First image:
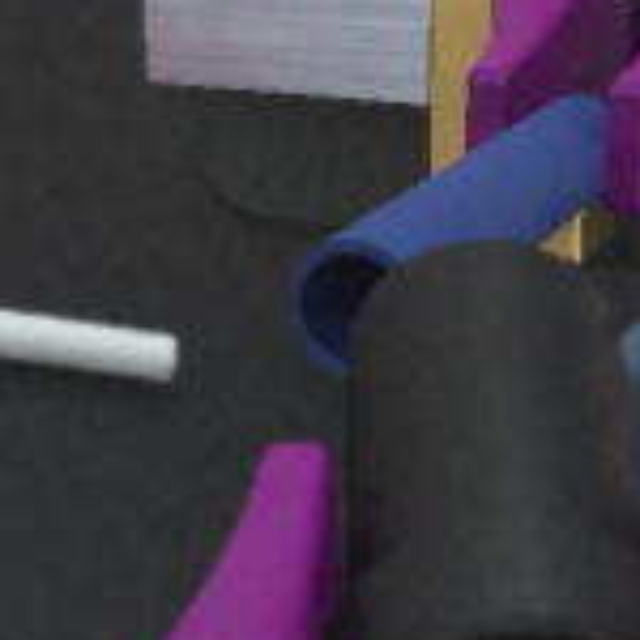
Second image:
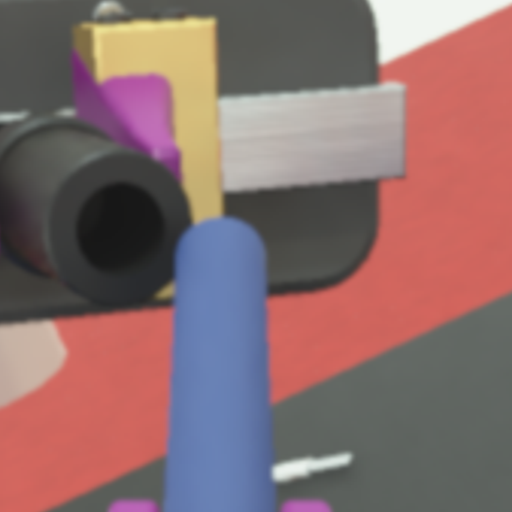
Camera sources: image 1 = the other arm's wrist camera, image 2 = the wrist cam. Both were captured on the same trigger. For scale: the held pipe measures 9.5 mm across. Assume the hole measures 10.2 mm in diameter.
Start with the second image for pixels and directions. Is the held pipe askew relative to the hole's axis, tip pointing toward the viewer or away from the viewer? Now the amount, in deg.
Away, 8°
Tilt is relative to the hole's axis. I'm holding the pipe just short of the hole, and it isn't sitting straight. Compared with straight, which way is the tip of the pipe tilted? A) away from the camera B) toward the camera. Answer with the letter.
A
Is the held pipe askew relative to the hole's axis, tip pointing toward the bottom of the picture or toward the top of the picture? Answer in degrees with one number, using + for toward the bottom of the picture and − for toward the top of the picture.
-25
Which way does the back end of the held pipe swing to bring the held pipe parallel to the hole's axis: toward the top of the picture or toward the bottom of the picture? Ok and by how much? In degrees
Up, 25°
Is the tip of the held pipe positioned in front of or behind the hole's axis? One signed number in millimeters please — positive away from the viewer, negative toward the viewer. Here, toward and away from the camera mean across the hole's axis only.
8
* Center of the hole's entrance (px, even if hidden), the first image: [483, 353]
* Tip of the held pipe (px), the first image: [353, 308]
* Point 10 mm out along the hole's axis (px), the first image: [476, 269]
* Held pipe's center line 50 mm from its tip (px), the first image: [544, 171]
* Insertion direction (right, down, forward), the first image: [0.05, 0.64, -0.76]
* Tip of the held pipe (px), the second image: [220, 258]
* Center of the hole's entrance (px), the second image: [120, 229]
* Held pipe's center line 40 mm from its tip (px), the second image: [220, 477]
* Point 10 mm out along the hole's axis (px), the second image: [145, 242]
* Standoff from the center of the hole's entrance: 10 mm
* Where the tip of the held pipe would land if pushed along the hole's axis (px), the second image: [193, 245]
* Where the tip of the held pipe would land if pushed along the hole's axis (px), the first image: [353, 391]
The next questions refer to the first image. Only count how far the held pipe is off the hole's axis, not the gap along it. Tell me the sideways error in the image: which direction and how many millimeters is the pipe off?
Left, 8 mm
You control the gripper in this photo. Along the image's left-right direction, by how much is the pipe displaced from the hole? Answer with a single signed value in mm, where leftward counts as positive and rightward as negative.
+8 mm
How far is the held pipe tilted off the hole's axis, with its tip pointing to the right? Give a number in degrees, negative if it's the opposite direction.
-18
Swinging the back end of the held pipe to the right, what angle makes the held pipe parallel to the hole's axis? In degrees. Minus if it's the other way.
-18
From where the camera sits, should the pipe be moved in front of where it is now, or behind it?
in front
